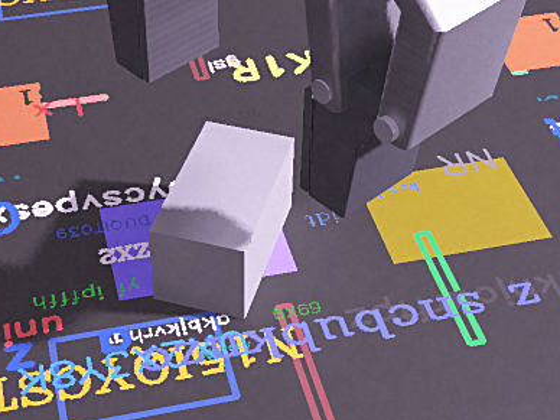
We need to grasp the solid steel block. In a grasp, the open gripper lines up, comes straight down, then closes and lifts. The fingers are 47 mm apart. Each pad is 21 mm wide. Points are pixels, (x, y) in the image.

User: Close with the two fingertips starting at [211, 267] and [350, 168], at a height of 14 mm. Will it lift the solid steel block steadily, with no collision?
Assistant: No.
